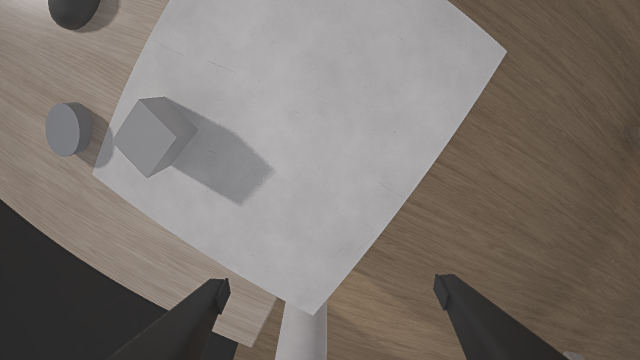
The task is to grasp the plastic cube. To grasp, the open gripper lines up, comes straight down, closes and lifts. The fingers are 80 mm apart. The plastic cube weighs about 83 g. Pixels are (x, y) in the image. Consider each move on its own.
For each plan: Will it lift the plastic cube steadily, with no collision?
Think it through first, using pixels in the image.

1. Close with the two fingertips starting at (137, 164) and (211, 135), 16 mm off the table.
Way in: clear.
The fingers overlap it by 29 mm from their tips.
They meet a corner or a slope.
That's too steep for friction to hold.
Answer: No

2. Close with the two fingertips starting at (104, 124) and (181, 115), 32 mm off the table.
Way in: clear.
The fingers overlap it by 13 mm from their tips.
They meet a corner or a slope.
That's too steep for friction to hold.
Answer: No

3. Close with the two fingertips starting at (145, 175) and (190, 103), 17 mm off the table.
Way in: clear.
The fingers overlap it by 28 mm from their tips.
Width at the pads: 45 mm
Once gripped, the pads press on it about 5° from head-on.
Weight: about 83 g
Center of mass: (155, 135), 9 mm horizontally from the middle of where it's gripped
The pads can hold that.
Answer: Yes

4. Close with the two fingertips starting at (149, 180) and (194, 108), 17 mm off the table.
Way in: clear.
The fingers overlap it by 29 mm from their tips.
Width at the pads: 45 mm
Once gripped, the pads press on it about 5° from head-on.
Weight: about 83 g
Center of mass: (155, 135), 15 mm horizontally from the middle of where it's gripped
The pads can hold that.
Answer: Yes

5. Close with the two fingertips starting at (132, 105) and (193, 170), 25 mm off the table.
Way in: clear.
The fingers overlap it by 21 mm from their tips.
Width at the pads: 44 mm
Once gripped, the pads press on it head-on.
Weight: about 83 g
Center of mass: (155, 135), 4 mm horizontally from the middle of where it's gripped
The pads can hold that.
Answer: Yes

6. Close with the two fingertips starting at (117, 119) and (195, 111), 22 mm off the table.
Way in: clear.
The fingers overlap it by 23 mm from their tips.
They meet a corner or a slope.
That's too steep for friction to hold.
Answer: No

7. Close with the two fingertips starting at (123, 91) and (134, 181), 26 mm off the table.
Way in: clear.
The fingers overlap it by 19 mm from their tips.
They meet a corner or a slope.
That's too steep for friction to hold.
Answer: No

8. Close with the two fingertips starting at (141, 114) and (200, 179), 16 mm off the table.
Way in: clear.
The fingers overlap it by 29 mm from their tips.
Width at the pads: 44 mm
Once gripped, the pads press on it head-on.
Weight: about 83 g
Center of mass: (155, 135), 1 mm horizontally from the middle of where it's gripped
The pads can hold that.
Answer: Yes
